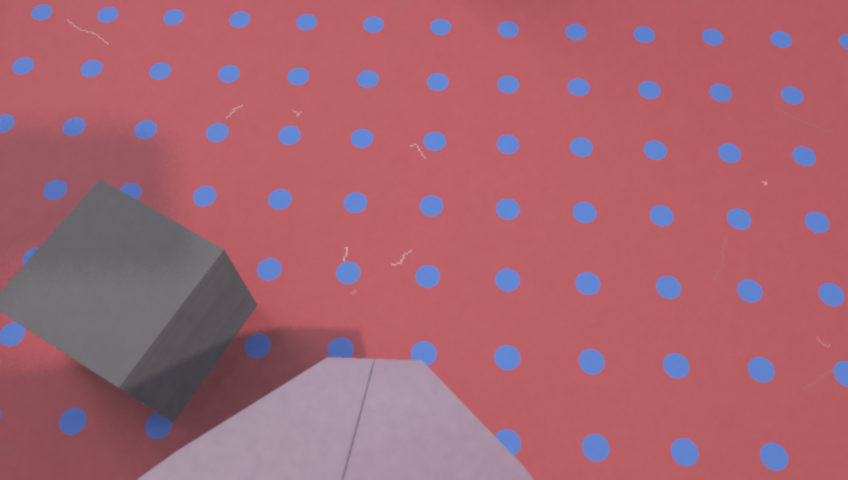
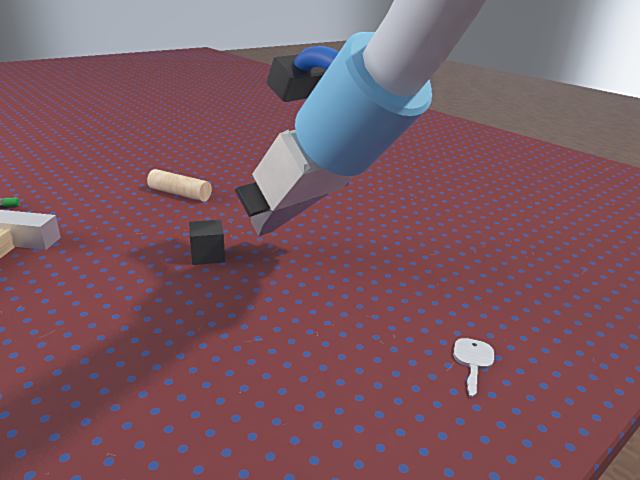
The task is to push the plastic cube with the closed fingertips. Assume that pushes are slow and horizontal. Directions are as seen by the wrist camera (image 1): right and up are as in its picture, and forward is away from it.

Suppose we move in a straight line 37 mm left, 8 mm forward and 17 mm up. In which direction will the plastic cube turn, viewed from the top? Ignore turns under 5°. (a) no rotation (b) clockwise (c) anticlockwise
c

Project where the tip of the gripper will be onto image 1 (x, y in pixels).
[176, 291]

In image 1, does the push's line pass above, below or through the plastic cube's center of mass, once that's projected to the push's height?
Above it
